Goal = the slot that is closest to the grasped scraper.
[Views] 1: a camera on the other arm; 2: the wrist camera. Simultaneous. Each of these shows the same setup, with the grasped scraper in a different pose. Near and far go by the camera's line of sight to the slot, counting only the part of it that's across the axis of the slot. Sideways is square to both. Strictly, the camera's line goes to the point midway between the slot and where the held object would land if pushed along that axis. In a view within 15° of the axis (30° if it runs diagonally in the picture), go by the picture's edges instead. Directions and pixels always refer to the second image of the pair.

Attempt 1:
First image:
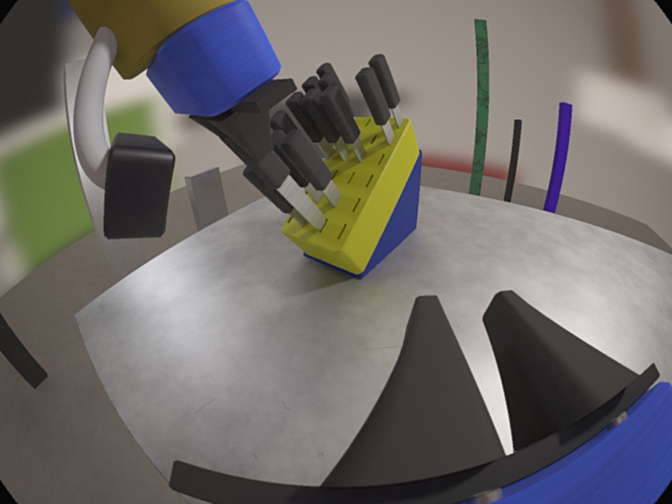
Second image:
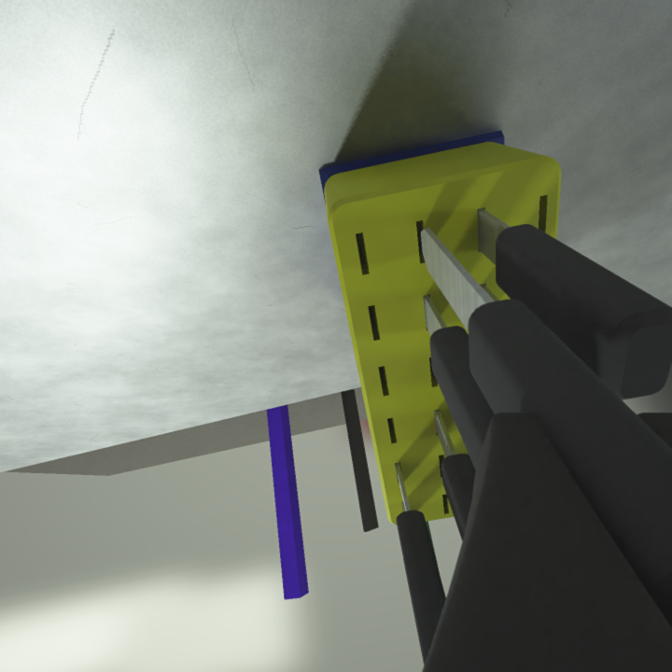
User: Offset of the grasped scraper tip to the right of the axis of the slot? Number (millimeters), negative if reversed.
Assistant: +0.4
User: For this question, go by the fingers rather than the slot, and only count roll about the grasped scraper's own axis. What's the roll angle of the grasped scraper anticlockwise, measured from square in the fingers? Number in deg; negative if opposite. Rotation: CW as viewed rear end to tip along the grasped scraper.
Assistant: +11
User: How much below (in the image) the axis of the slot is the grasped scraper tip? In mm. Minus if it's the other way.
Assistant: 0.0
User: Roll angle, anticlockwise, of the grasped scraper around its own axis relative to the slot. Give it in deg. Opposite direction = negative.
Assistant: 0
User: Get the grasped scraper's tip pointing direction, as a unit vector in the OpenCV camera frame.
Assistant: [-0.05, -0.50, 0.87]

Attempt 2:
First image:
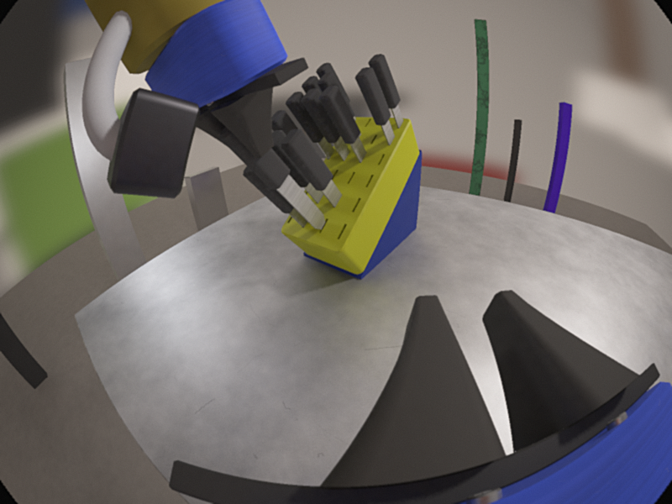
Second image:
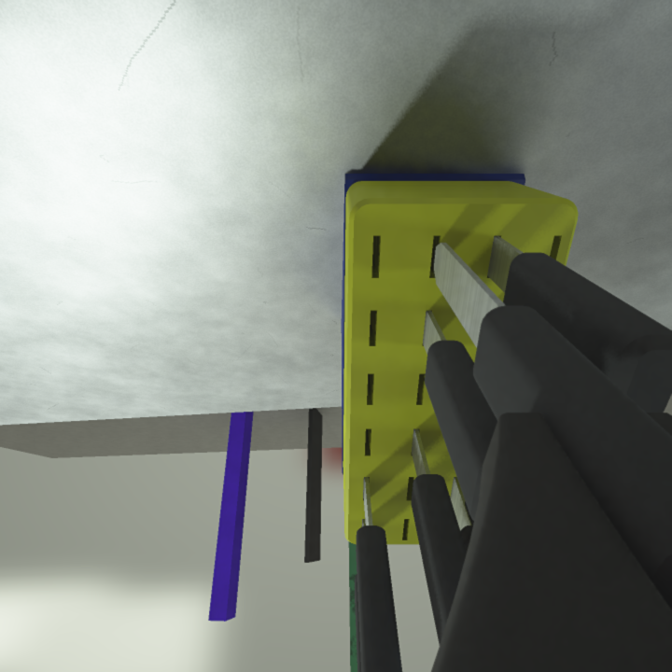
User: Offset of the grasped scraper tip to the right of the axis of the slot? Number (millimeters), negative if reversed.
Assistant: +0.3
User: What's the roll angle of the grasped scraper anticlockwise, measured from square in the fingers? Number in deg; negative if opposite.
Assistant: 0
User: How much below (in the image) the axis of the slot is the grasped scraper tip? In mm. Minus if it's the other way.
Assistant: 0.0
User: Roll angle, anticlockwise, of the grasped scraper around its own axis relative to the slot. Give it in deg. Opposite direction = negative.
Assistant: 0
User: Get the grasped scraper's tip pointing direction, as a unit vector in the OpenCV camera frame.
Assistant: [0.00, -0.45, 0.90]

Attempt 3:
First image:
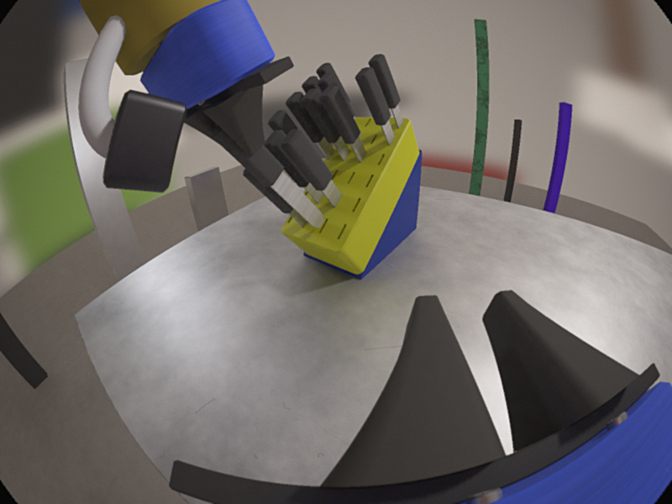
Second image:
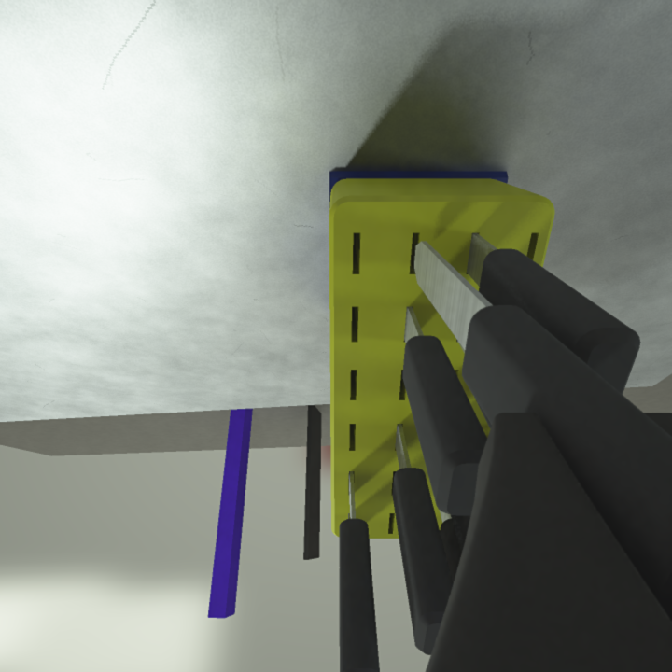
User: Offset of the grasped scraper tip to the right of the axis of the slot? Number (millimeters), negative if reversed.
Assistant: +0.1
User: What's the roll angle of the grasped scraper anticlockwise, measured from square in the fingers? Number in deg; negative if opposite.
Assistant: 0
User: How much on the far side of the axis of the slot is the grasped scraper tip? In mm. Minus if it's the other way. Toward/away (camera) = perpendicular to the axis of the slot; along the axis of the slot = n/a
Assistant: 0.0
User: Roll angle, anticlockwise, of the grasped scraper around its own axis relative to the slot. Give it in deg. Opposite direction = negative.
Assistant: 0
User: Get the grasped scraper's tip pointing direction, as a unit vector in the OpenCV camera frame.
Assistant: [-0.07, -0.45, 0.89]
